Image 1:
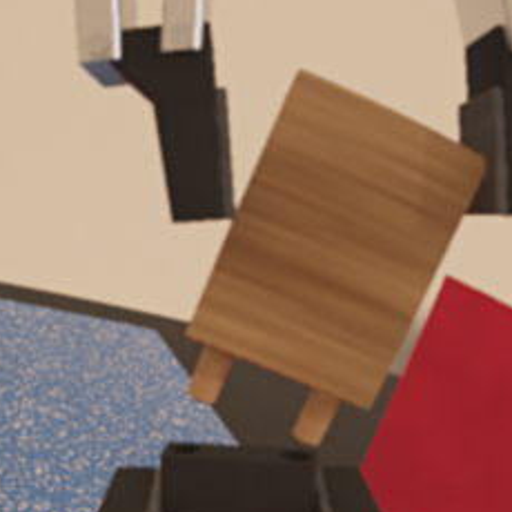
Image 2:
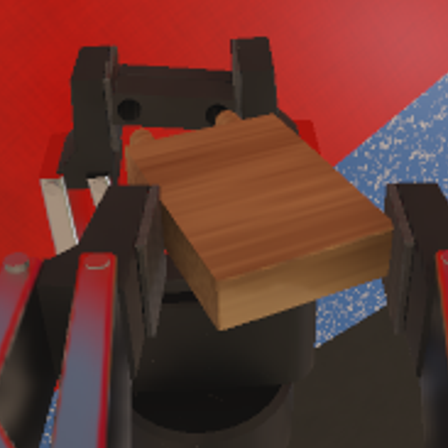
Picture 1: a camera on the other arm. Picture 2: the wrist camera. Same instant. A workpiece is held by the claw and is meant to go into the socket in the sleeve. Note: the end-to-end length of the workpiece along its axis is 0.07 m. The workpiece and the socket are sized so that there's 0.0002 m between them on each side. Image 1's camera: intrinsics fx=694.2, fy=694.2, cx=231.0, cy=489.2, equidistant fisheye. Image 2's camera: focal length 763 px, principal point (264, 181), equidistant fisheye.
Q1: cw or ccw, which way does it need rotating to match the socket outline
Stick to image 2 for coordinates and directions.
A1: cw
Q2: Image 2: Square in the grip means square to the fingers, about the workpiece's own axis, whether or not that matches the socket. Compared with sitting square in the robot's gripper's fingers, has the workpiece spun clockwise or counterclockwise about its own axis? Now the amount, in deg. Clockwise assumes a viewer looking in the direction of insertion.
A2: clockwise, 1 degree
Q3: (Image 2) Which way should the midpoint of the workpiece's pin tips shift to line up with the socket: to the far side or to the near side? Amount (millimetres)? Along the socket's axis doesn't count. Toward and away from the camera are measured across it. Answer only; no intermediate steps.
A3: near side, 1.1 mm
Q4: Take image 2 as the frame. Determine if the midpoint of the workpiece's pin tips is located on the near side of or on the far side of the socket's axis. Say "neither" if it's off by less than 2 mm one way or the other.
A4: neither
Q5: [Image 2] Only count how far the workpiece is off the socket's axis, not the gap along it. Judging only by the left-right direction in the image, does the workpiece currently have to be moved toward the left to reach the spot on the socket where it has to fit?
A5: Yes
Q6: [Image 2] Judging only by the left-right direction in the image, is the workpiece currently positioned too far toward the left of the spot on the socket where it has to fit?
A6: No
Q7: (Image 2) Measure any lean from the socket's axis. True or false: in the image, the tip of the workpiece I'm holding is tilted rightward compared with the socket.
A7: False
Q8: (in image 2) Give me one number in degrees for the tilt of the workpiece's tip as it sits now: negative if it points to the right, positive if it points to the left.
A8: +22°
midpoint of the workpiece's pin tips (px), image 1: (253, 419)
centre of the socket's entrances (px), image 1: (240, 452)
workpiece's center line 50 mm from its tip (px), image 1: (351, 202)
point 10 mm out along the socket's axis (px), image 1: (241, 408)
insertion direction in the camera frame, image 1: [-0.02, 0.92, 0.40]
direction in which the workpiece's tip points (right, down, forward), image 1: [-0.38, 0.83, 0.41]
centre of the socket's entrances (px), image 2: (173, 112)
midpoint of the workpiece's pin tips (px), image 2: (183, 129)
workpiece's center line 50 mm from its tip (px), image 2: (266, 226)
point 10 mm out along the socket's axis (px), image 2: (172, 128)
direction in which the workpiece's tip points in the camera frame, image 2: [-0.45, -0.47, 0.76]
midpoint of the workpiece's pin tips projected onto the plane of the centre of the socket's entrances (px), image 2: (183, 116)
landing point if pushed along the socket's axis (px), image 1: (252, 454)
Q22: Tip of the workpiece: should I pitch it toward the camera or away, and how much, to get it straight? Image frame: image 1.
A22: Toward, 2°
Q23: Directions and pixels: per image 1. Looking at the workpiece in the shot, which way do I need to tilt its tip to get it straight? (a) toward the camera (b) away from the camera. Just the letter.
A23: a
